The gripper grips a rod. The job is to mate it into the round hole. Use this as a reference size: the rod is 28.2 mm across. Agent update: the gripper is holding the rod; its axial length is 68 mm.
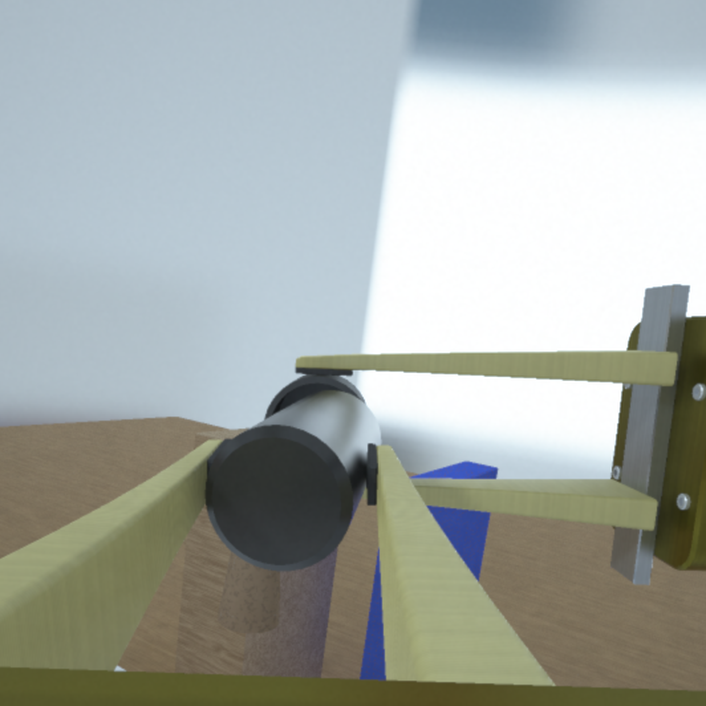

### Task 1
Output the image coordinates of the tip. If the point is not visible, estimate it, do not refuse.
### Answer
(332, 438)
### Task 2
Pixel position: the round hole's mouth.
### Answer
(317, 430)
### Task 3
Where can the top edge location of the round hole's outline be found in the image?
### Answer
(316, 383)
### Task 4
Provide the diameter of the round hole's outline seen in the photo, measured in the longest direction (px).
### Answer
95 px
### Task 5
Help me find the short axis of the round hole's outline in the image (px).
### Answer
93 px
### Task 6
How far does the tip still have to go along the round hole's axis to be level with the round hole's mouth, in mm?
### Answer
Unclear from nearly end-on: about 0 to 15 mm. A side view would help.
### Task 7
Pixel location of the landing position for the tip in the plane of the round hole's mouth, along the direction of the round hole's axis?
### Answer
(333, 433)
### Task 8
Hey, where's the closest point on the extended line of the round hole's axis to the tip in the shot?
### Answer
(314, 436)
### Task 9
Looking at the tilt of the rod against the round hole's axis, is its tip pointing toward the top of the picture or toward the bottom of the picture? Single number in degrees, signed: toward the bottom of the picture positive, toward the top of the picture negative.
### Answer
-1
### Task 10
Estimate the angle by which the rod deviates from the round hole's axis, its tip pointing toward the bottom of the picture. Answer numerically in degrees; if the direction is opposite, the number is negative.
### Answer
-1
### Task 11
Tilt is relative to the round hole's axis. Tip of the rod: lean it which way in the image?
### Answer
Left
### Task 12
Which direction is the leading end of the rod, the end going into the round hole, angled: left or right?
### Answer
right
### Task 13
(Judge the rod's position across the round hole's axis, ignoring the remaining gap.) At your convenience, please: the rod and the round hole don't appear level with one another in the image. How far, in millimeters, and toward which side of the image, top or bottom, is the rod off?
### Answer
Toward the bottom, 0.8 mm
